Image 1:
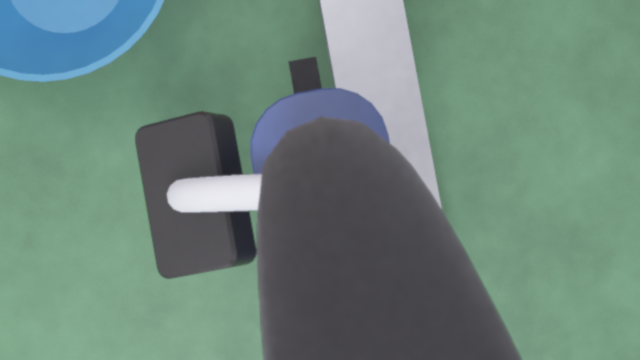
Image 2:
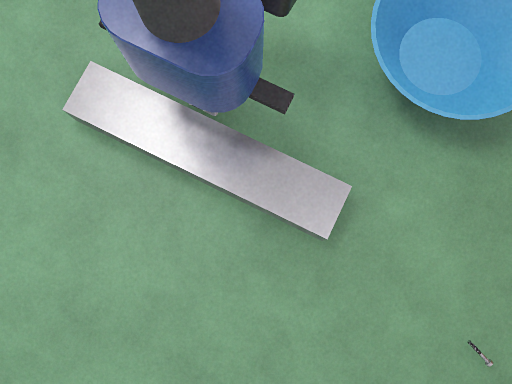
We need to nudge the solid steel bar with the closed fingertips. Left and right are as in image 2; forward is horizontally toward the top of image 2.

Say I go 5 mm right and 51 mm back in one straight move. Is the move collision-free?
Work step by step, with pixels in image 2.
Path of the gripper's tip: [207, 99] to [212, 161]
Height above the table: 15 mm to 15 mm
After 7 mm, a finger hits the solid steel bar at [198, 112].
Answer: No
